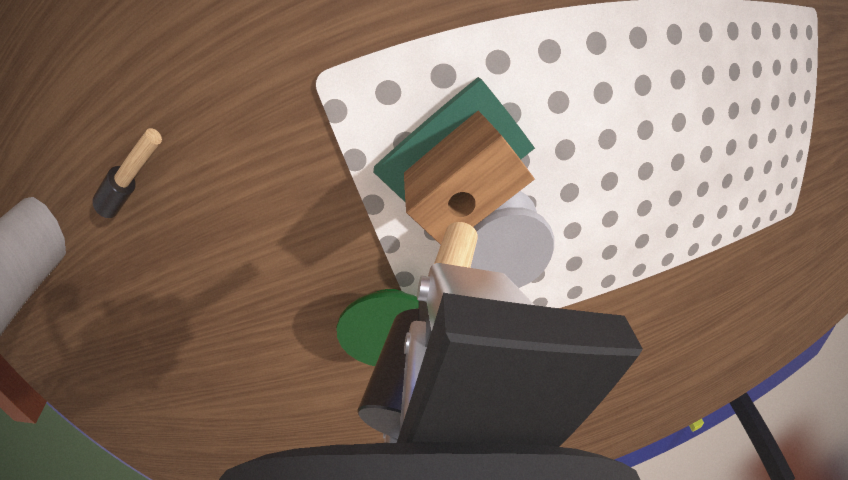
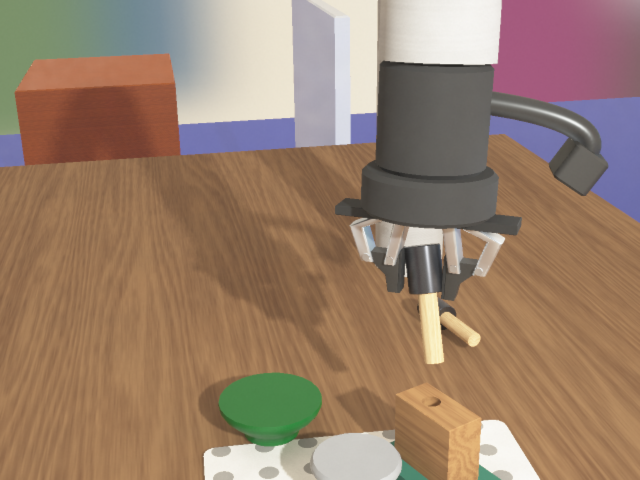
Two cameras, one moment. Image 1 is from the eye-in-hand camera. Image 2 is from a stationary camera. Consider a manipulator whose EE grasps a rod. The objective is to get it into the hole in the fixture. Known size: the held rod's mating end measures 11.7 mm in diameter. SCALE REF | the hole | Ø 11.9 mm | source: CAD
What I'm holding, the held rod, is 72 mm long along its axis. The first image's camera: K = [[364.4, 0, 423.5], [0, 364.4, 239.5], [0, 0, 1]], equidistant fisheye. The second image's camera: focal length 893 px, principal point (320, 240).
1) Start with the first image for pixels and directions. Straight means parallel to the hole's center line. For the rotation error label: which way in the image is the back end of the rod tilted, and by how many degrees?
Left, 21°
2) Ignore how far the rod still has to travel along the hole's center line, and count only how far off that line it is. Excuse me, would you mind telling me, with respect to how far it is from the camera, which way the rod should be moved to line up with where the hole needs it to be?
Farther from the camera
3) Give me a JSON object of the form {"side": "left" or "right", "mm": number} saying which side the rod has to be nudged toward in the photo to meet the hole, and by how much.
{"side": "right", "mm": 3.7}
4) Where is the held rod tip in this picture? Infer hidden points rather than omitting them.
(461, 234)
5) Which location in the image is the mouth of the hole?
(461, 204)
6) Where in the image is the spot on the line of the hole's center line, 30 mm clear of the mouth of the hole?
(475, 244)
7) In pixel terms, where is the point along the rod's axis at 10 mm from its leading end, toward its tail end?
(455, 253)
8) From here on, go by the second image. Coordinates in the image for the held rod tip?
(434, 362)
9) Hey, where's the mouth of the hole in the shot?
(431, 401)
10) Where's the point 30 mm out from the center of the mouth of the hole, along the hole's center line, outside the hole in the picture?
(432, 358)
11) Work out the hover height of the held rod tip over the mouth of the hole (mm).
25.4
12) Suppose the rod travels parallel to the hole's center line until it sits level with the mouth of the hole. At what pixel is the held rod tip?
(433, 397)
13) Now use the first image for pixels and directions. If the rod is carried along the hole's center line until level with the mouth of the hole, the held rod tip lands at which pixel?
(451, 202)
